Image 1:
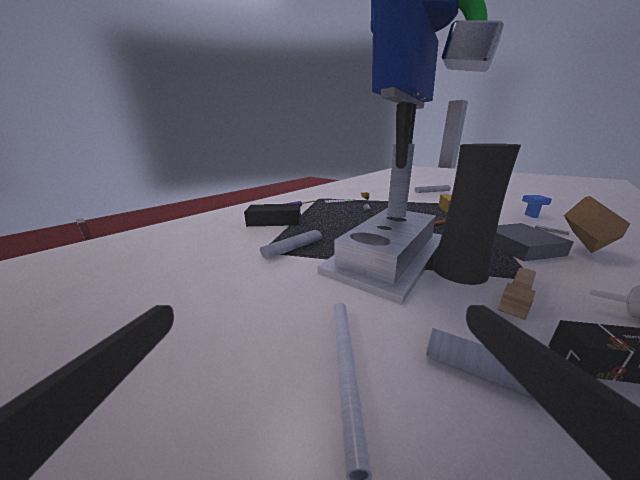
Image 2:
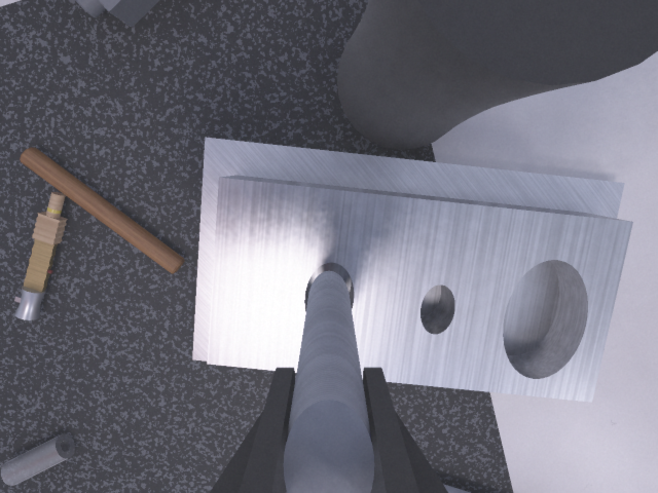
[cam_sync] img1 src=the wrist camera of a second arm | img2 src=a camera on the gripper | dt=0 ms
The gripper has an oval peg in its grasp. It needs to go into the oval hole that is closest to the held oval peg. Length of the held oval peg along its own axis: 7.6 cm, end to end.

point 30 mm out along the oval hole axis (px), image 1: (399, 192)
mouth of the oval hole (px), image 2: (329, 298)
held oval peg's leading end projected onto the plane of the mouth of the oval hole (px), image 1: (395, 218)
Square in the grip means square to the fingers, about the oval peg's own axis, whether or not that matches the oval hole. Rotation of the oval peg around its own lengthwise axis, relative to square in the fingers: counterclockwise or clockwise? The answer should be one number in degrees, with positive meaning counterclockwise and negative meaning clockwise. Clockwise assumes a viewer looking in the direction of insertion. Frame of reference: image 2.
0
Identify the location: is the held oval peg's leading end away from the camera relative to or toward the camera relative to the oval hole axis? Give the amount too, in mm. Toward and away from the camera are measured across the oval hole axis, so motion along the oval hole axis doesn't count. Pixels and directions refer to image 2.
away, 0.5 mm
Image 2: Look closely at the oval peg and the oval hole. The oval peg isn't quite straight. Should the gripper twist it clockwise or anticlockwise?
clockwise
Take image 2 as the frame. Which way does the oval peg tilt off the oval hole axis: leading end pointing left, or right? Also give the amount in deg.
0°
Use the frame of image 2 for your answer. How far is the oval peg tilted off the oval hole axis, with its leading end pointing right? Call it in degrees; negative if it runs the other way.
0
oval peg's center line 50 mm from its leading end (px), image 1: (401, 170)
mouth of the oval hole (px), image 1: (396, 218)
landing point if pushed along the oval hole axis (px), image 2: (329, 300)
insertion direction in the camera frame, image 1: [0.02, 0.92, 0.40]
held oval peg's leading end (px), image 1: (396, 215)
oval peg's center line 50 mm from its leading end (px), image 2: (329, 381)
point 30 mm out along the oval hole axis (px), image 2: (329, 334)
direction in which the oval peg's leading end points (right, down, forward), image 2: [0.00, -0.18, 0.98]
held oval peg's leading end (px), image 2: (329, 303)
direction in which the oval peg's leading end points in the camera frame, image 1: [0.02, 0.92, 0.40]
